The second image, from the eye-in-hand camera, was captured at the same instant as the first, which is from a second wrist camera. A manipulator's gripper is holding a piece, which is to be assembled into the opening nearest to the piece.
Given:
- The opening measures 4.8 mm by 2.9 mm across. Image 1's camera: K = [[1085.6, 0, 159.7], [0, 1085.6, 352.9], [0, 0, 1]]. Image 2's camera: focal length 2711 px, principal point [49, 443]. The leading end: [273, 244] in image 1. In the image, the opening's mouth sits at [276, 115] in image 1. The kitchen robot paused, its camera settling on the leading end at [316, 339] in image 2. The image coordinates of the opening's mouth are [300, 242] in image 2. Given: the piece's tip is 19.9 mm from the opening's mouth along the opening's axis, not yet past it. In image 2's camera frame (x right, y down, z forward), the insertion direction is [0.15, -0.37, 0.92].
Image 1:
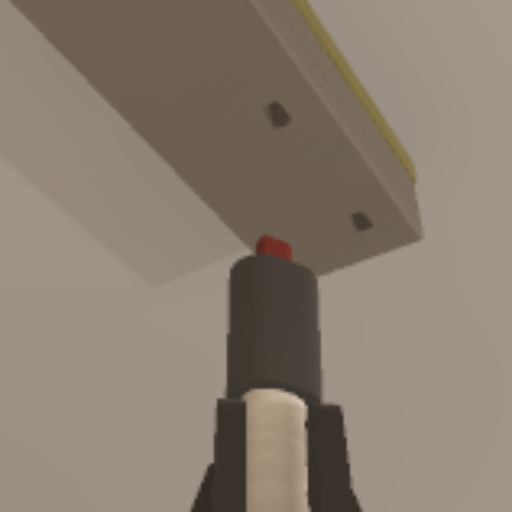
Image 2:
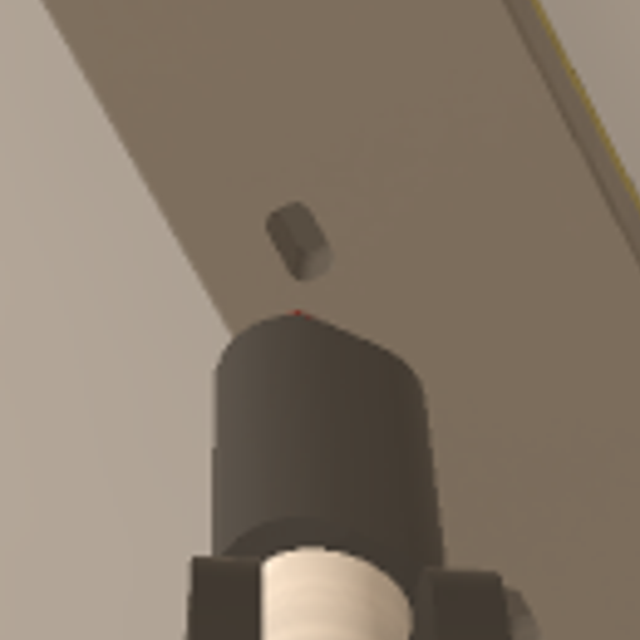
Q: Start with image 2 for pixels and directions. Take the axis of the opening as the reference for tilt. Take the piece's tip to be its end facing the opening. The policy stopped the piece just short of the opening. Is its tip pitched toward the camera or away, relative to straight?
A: Its tip is pitched toward the camera.
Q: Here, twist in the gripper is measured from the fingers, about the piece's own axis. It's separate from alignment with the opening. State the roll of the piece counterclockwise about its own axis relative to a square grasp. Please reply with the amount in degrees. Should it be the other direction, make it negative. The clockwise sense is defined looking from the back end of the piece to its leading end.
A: -23.9
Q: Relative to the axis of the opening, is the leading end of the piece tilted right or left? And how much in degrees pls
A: left, 6.2 deg
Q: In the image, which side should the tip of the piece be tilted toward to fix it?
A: Right
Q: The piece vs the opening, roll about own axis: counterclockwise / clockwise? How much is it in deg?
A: counterclockwise, 34.1 deg
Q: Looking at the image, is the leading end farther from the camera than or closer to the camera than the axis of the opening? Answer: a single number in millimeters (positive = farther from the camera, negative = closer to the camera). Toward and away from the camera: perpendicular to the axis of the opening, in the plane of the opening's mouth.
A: -2
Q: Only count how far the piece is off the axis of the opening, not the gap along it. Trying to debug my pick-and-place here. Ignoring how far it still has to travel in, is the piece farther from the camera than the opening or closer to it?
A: Closer
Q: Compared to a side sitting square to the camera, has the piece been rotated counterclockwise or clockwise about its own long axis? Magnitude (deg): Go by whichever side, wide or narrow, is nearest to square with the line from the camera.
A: clockwise, 30.8 deg
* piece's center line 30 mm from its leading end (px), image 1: [274, 448]
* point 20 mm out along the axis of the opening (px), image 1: [290, 238]
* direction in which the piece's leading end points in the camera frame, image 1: [0.06, -0.77, 0.63]
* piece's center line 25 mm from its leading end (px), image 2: [331, 613]
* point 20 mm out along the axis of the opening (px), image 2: [276, 360]
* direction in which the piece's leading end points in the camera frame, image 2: [0.06, -0.51, 0.86]
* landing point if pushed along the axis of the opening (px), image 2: [335, 223]
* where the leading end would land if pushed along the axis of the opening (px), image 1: [260, 122]
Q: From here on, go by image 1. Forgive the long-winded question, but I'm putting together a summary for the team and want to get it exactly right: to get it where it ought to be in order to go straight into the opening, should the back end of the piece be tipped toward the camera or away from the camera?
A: Away
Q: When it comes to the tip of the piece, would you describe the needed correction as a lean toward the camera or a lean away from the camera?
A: Toward
